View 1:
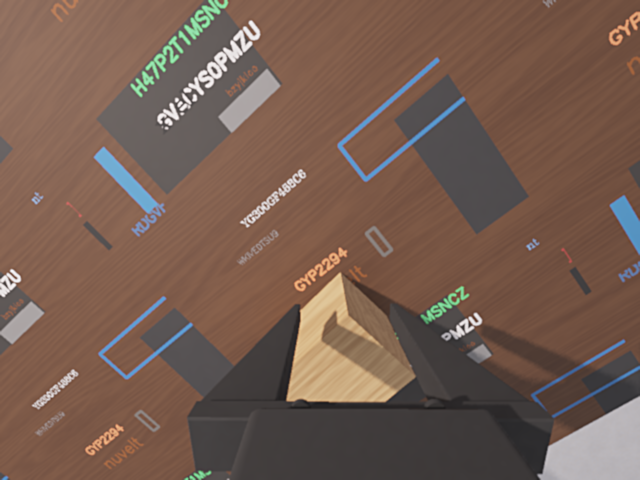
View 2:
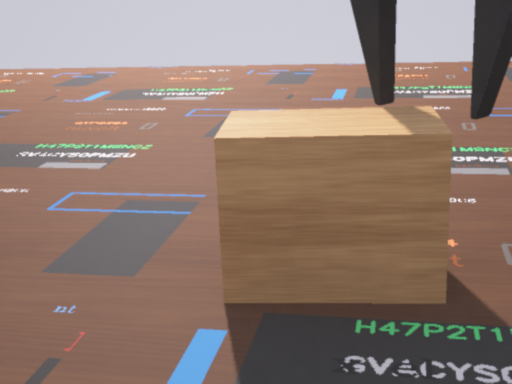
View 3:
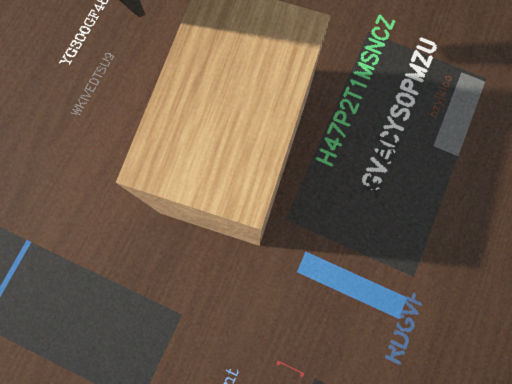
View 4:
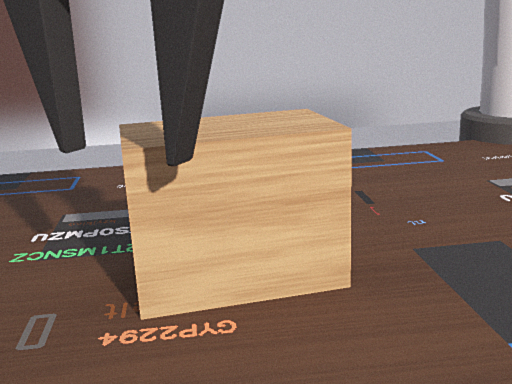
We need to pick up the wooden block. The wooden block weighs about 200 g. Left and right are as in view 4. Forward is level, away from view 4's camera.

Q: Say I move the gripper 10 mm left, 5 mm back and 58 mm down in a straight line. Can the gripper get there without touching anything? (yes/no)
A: yes
